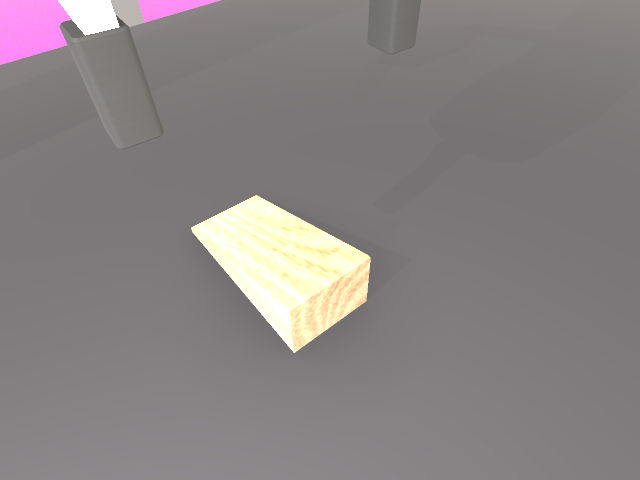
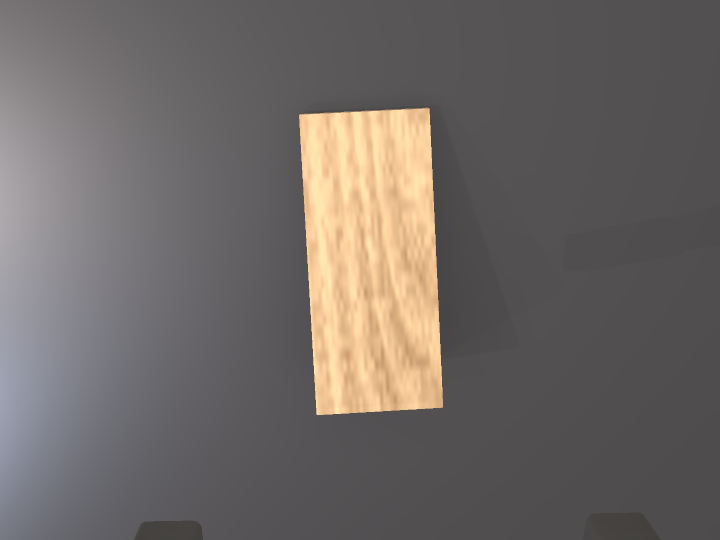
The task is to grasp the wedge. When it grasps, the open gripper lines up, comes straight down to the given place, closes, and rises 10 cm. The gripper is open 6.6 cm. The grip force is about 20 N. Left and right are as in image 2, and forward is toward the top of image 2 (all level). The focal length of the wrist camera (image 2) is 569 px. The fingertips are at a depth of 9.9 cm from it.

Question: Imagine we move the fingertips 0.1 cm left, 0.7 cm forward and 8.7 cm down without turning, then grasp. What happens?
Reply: It's held firmly, and lifts cleanly.
